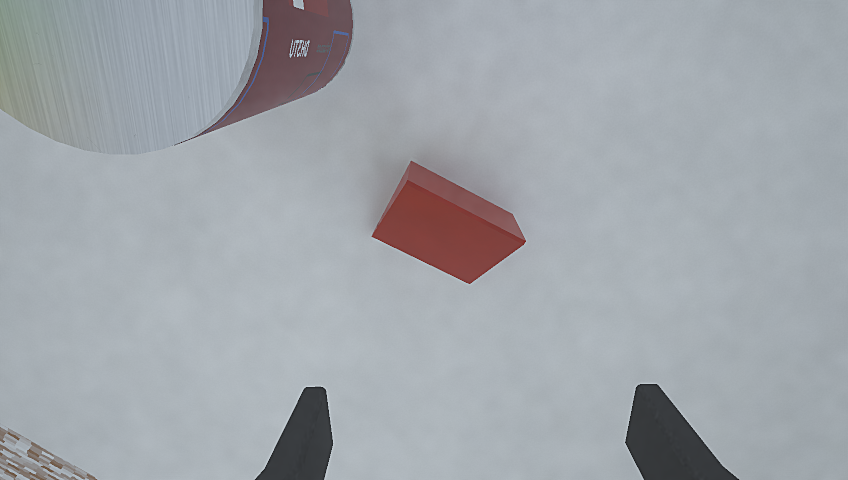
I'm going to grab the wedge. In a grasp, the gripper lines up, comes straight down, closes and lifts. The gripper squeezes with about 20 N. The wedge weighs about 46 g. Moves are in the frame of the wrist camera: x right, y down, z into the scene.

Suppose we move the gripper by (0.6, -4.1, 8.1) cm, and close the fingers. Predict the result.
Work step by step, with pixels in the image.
Open fingertips: (384, 245) and (557, 242)
Their height above the table: 4.4 cm
Way in: clear.
Between the pads: nothing. They close 0.8 cm short of it.
Answer: The fingers miss it, and close on air.
